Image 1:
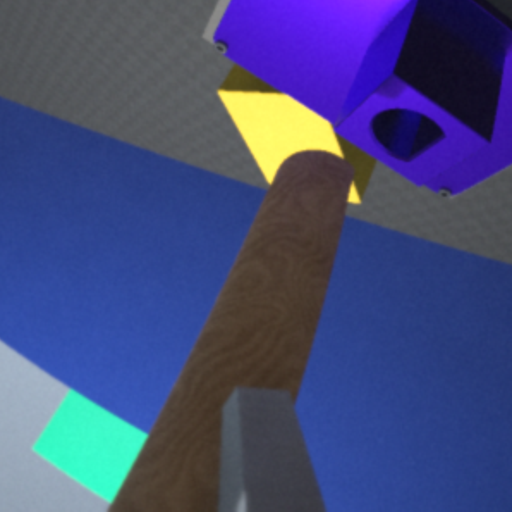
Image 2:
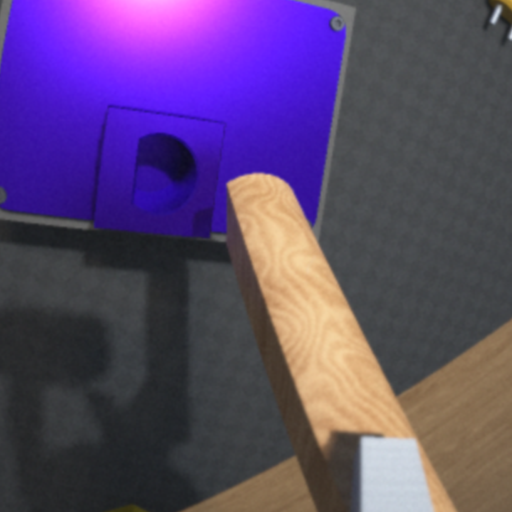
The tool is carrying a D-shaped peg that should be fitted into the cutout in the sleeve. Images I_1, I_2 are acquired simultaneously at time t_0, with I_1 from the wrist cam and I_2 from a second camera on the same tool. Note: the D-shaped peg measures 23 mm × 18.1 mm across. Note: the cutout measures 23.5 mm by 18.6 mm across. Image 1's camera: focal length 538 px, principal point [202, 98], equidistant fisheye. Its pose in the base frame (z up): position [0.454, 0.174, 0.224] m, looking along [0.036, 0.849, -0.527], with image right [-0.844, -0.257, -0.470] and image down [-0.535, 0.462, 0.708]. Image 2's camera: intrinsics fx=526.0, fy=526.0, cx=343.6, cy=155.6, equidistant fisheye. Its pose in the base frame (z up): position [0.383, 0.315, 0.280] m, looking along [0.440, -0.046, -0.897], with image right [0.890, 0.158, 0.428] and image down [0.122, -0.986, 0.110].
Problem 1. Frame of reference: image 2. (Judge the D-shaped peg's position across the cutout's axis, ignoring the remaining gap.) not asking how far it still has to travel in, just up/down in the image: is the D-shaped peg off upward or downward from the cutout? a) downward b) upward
a
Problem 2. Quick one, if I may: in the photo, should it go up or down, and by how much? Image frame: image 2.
Up, 5 mm
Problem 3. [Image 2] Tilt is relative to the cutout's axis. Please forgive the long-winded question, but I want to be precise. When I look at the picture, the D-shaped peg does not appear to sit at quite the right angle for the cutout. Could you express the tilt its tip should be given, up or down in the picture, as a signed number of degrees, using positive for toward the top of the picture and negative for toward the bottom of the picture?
-26°
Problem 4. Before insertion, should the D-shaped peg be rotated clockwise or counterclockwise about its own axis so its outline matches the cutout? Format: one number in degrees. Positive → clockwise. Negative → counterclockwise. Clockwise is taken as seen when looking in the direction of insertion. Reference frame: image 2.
13
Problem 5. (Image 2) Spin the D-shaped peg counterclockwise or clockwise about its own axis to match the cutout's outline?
clockwise
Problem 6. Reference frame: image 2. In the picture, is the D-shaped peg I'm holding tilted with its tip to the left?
No
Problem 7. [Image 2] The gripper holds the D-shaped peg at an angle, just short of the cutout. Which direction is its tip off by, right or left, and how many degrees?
Right, 2 degrees
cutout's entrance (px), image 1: [407, 137]
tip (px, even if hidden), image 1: [317, 185]
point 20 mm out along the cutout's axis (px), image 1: [389, 190]
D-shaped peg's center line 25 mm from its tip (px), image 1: [298, 246]
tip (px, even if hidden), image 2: [251, 209]
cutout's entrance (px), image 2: [159, 174]
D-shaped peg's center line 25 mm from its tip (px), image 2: [276, 279]
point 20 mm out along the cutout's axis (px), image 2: [166, 185]
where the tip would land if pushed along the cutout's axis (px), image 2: [223, 188]
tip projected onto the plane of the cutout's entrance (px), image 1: [356, 97]
